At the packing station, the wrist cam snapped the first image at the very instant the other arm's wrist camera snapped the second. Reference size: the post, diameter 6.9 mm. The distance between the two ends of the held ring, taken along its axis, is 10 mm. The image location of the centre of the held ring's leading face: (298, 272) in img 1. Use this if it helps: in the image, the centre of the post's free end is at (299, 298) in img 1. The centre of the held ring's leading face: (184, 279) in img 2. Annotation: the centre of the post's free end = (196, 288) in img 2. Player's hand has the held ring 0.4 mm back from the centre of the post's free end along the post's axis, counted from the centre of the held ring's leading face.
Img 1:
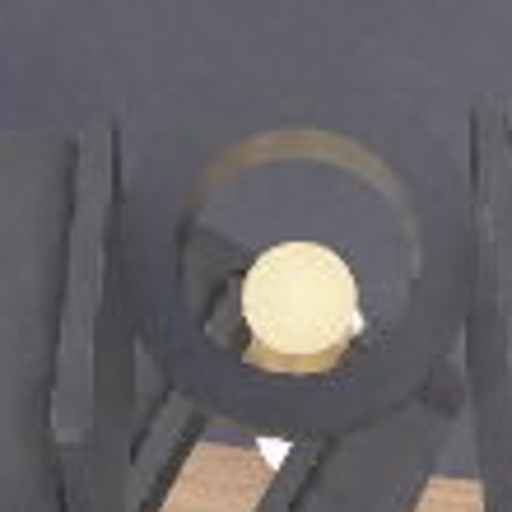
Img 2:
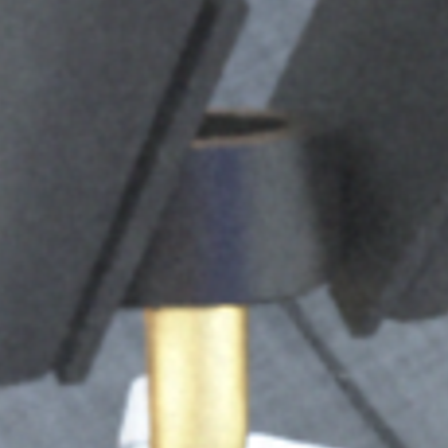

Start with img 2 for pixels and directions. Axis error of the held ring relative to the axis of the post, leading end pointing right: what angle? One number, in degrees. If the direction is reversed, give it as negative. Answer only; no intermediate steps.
0
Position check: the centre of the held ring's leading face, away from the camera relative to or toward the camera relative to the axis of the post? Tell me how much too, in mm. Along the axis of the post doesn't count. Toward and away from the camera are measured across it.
Away, 1.3 mm
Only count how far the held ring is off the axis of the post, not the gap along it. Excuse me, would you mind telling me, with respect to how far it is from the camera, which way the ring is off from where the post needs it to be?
Too far from the camera
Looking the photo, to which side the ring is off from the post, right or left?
Left
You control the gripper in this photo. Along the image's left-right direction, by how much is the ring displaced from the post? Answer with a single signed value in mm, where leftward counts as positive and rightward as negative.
+0.8 mm
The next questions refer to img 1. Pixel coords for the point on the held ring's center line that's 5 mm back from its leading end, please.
(297, 261)
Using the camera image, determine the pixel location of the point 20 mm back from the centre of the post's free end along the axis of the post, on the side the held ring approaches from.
(298, 253)
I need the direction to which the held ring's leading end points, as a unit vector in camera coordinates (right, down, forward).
[0.04, 0.03, 1.00]
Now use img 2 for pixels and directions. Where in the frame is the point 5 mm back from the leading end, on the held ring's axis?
(183, 201)
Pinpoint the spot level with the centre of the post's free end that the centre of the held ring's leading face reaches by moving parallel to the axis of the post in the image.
(184, 284)
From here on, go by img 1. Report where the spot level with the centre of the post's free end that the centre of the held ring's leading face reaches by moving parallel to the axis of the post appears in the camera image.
(298, 273)
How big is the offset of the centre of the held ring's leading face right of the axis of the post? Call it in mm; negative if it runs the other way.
-0.1
